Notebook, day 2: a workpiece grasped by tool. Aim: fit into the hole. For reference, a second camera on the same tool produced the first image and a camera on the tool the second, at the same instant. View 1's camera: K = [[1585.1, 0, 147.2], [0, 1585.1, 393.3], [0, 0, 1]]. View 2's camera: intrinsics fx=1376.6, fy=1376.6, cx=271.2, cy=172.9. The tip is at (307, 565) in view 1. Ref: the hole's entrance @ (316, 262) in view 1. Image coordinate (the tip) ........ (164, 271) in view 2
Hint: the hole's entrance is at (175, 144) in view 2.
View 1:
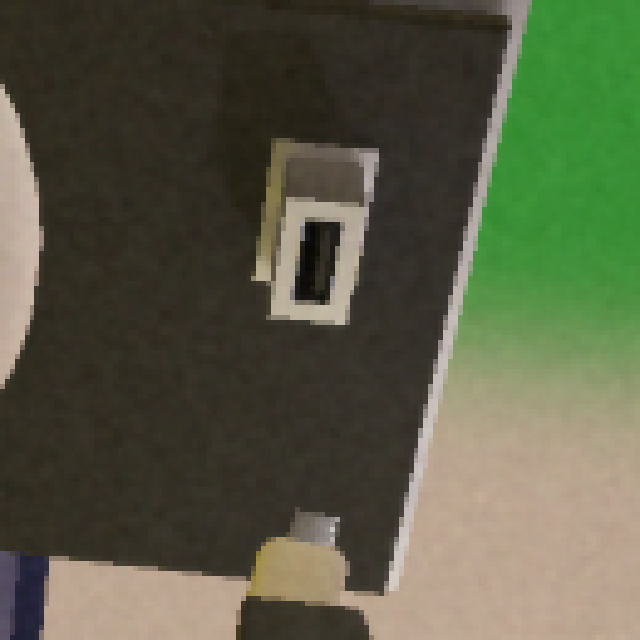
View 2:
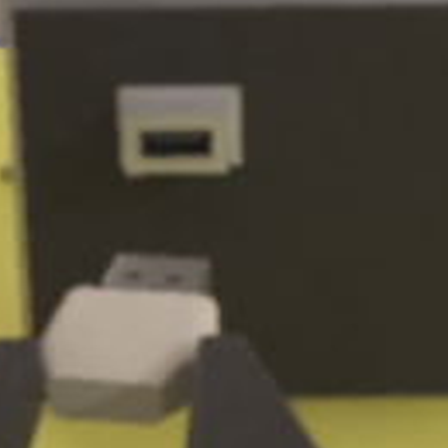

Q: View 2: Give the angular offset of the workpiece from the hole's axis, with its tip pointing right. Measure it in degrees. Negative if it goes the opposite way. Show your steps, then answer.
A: Tip at (164, 271)
30 mm back along its center line: (104, 400)
If it were straight, that would be at (147, 363)
The difference has a component of 44.6 px left
At about 9.09 px/mm, that's 44.6 / 9.09 = 4.9 mm
Its tail end leans asin(4.9 / 30) = 9° that way, so its tip points right
Answer: 9

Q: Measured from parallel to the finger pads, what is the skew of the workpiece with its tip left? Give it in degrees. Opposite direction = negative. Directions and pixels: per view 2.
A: -9

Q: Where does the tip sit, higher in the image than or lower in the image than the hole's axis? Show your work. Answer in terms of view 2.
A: Tip at (164, 271), hole at (175, 144)
Gap along the axis ≈ 60.3 mm
Pushed straight in, it lands at (186, 154)
Its miss has a component of 10.2 px toward the bottom of the picture
Scale that way ≈ 5.62 px/mm
Offset = 10.2 / 5.62 = 1.8 mm
Answer: lower

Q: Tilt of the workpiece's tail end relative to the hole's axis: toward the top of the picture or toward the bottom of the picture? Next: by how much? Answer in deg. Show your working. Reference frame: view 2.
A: Tip at (164, 271)
30 mm back along its center line: (104, 400)
If it were straight, that would be at (147, 363)
The difference has a component of 39.9 px toward the bottom of the picture
At about 8.39 px/mm, that's 39.9 / 8.39 = 4.8 mm
Its tail end leans asin(4.8 / 30) = 9° that way, so its tip points toward the top of the picture
Answer: down, 9°
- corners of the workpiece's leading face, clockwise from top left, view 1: (294, 508), (339, 517), (320, 620), (276, 611)
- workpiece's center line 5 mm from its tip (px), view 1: (301, 589)
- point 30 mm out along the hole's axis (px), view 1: (321, 387)
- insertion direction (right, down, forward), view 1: [0.07, -0.55, 0.83]
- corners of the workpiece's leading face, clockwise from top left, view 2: (119, 253), (209, 258), (210, 289), (121, 284)
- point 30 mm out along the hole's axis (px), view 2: (164, 192)
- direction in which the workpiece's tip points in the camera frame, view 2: [0.15, -0.41, 0.90]
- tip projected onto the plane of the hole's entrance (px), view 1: (300, 273)

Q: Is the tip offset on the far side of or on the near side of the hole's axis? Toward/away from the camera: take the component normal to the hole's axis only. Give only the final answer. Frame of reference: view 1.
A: far side

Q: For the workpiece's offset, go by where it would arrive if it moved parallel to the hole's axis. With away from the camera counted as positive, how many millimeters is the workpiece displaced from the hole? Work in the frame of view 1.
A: 1.5 mm
